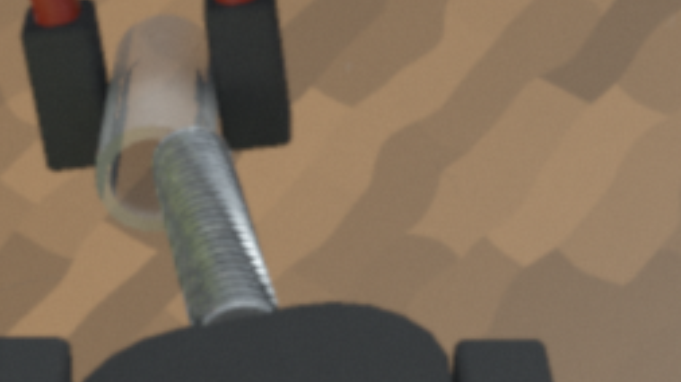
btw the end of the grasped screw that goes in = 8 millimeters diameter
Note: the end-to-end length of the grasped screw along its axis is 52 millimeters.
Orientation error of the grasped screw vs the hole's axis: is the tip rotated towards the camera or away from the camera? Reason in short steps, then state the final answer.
Tip at (190, 160)
30 mm back along its center line: (239, 336)
If it were straight, that would be at (178, 318)
The difference has a component of 16.0 px away from the camera
At about 10.21 px/mm, that's 16.0 / 10.21 = 1.6 mm
Its tail end leans asin(1.6 / 30) = 3° that way, so its tip points towards the camera
=> Towards

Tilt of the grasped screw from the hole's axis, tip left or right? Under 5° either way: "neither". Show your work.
Tip at (190, 160)
30 mm back along its center line: (239, 336)
If it were straight, that would be at (178, 318)
The difference has a component of 63.1 px right
At about 11.89 px/mm, that's 63.1 / 11.89 = 5.3 mm
Its tail end leans asin(5.3 / 30) = 10° that way, so its tip points left
=> Left

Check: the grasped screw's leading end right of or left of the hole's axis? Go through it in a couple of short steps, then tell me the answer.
Tip at (190, 160), hole at (154, 179)
Gap along the axis ≈ 1.8 mm
Pushed straight in, it lands at (191, 152)
Its miss has a component of 34.4 px right
Scale that way ≈ 10.21 px/mm
Offset = 34.4 / 10.21 = 3.4 mm
=> Right

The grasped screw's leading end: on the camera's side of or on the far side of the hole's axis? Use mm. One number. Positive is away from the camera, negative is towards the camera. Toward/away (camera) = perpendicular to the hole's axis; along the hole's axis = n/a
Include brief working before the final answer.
Tip at (190, 160), hole at (154, 179)
Gap along the axis ≈ 1.8 mm
Pushed straight in, it lands at (191, 152)
Its miss has a component of 30.6 px towards the camera
Scale that way ≈ 9.15 px/mm
Offset = 30.6 / 9.15 = 3.3 mm
=> -3.3

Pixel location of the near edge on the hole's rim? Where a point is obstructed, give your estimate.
(157, 138)

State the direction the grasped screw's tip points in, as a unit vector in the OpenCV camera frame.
[-0.15, -0.53, 0.83]

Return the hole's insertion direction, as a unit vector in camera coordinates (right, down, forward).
[0.02, -0.48, 0.88]
